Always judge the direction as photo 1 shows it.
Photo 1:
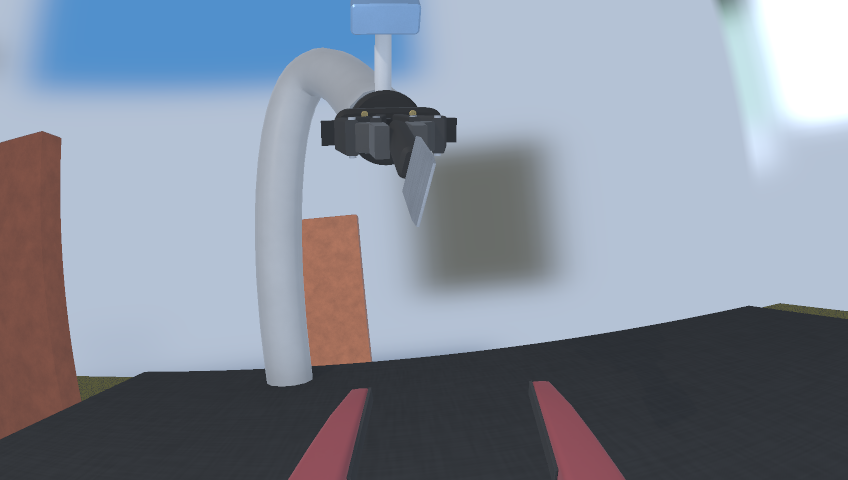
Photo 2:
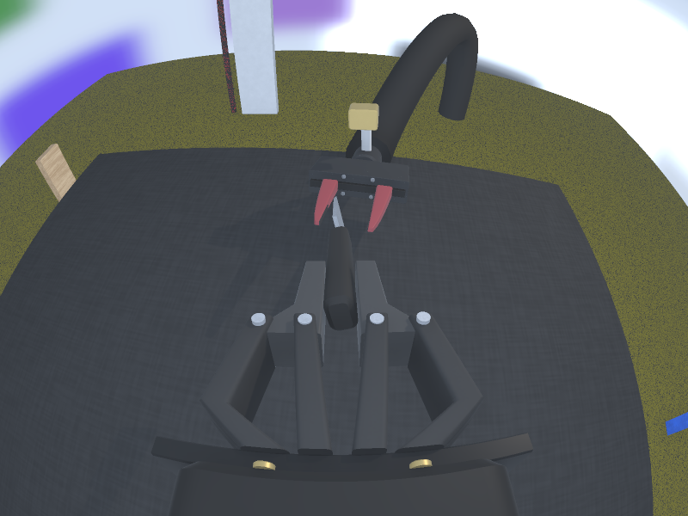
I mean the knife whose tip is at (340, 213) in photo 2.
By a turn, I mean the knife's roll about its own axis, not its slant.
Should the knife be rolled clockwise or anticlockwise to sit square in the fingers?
anticlockwise
